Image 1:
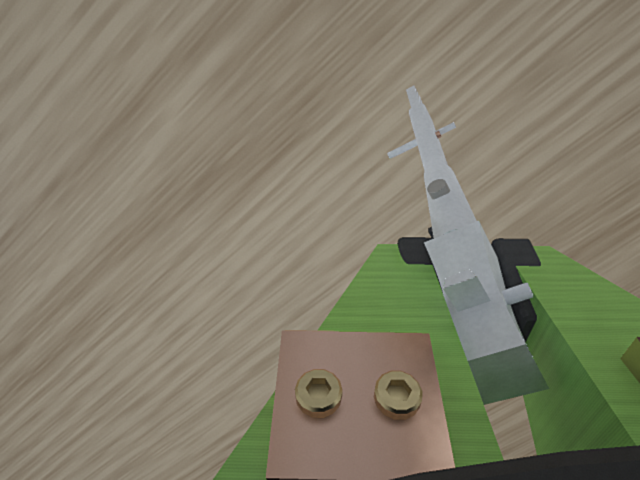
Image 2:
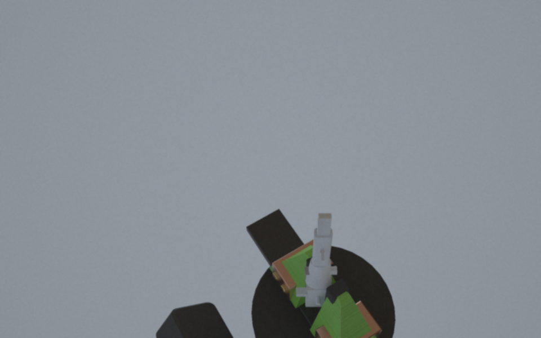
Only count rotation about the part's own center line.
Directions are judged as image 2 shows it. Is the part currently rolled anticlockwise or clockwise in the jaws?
clockwise
